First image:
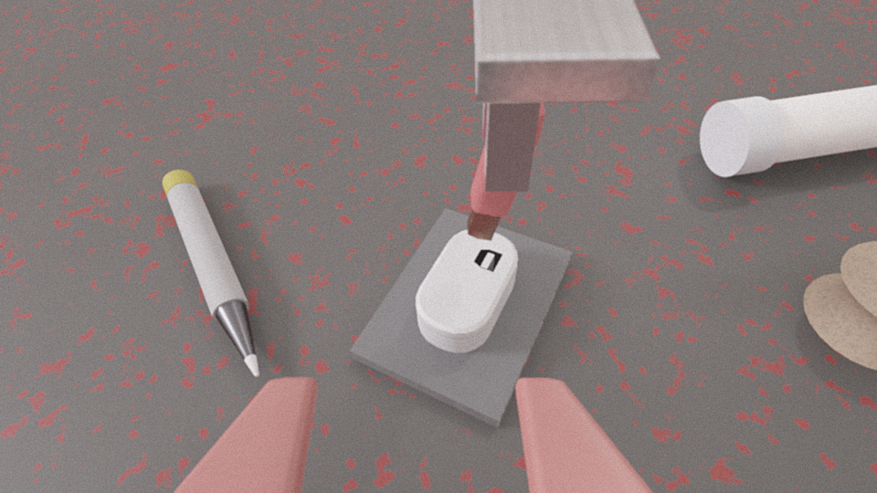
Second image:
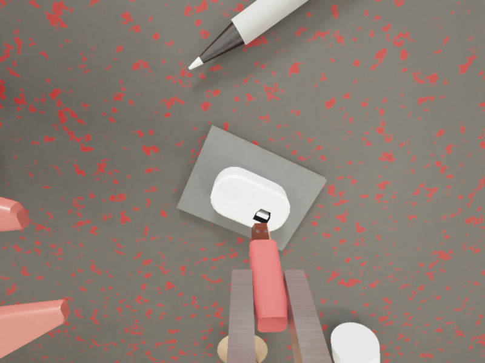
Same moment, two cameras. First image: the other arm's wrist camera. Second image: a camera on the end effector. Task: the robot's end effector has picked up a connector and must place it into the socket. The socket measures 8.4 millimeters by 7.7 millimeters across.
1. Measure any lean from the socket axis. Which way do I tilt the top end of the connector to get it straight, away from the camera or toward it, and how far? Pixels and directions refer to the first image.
Toward the camera, 3 degrees

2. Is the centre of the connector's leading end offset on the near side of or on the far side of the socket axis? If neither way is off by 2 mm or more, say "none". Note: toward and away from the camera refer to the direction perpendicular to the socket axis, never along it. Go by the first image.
near side

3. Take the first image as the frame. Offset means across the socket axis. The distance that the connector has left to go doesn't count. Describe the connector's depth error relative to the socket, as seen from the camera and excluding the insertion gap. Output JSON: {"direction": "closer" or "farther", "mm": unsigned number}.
{"direction": "closer", "mm": 2.6}

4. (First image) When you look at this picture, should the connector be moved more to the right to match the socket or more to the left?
right

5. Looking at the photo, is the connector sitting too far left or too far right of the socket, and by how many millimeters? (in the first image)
Too far left, 3.2 mm

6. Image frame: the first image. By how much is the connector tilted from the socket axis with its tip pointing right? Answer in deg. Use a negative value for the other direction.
-12

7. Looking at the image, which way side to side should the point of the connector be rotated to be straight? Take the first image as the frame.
Right

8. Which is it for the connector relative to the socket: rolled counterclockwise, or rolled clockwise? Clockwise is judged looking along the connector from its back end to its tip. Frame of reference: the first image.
counterclockwise

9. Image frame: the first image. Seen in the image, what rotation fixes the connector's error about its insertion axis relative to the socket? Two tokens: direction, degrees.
clockwise 25

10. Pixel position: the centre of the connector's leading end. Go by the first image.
(479, 230)

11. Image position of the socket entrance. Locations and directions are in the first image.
(487, 259)

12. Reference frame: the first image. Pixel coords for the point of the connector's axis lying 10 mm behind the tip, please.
(487, 206)

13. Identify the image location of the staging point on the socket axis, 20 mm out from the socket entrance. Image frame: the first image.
(490, 218)

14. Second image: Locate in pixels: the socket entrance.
(262, 216)

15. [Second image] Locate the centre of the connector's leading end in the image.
(260, 228)

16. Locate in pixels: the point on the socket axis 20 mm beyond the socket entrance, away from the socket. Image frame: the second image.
(265, 237)

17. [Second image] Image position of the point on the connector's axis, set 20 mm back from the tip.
(264, 262)

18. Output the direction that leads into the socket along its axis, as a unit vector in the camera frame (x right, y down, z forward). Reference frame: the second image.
[0.00, -0.37, 0.93]

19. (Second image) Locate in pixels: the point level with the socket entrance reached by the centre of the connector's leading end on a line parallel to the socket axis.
(258, 210)

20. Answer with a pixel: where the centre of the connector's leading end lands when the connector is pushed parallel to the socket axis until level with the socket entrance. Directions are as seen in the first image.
(477, 264)
